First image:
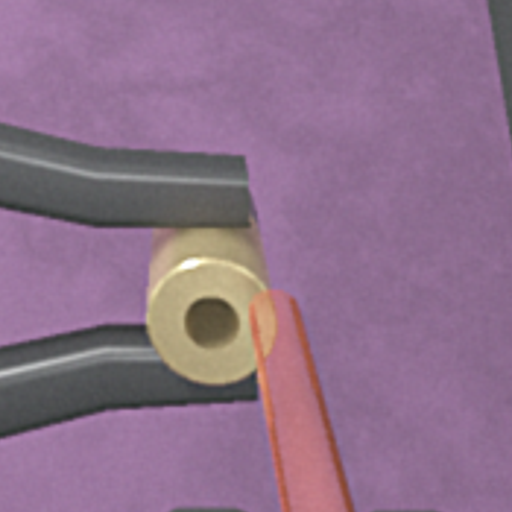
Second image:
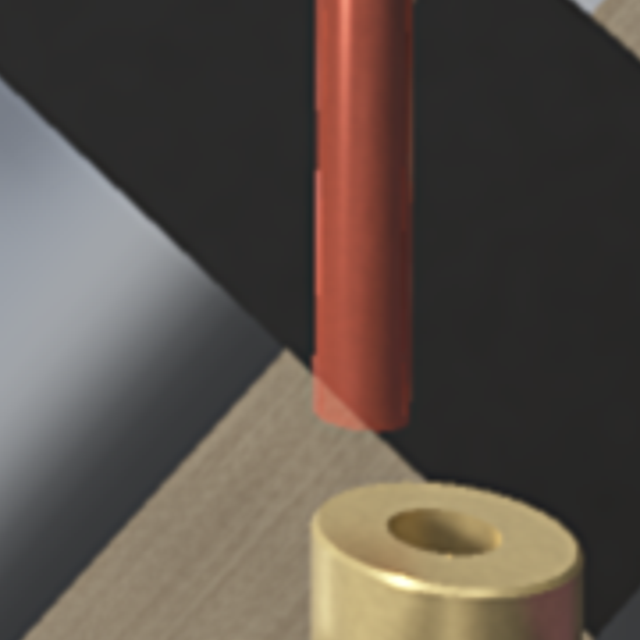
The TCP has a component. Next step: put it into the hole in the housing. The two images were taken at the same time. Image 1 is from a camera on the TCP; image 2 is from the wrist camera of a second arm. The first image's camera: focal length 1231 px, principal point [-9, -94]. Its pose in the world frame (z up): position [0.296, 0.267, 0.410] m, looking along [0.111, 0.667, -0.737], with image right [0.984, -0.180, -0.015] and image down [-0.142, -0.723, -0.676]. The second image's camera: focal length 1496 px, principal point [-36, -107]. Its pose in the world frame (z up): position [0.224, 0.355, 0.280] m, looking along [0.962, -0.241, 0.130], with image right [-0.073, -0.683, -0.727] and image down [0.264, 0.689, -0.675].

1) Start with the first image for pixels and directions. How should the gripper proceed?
Move the component 8.9 mm to the left and 3.0 mm further from the camera. Then guide it straight in.
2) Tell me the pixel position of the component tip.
[274, 313]
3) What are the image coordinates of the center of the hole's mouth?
[211, 323]
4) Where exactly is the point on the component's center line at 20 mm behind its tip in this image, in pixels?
[289, 381]
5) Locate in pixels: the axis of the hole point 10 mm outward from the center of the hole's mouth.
[213, 353]
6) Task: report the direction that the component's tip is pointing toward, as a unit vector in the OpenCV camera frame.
[0.13, -0.09, 0.99]
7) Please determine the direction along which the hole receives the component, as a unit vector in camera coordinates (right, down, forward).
[0.15, -0.08, 0.99]
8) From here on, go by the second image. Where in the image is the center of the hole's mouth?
[443, 531]
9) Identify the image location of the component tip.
[361, 415]
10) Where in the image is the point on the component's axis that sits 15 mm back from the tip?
[363, 224]
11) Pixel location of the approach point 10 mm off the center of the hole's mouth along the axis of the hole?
[443, 394]
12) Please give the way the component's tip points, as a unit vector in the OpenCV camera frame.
[-0.01, 1.00, -0.01]
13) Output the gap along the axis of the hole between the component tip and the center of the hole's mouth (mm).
5.5
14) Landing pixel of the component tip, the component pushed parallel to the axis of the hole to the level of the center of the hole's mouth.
[361, 484]
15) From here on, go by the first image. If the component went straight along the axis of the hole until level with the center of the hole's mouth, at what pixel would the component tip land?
[271, 298]
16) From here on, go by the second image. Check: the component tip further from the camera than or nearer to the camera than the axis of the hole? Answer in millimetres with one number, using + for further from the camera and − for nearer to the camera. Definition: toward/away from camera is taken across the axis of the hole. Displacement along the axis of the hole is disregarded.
7.2
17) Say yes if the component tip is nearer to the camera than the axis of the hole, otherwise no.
No
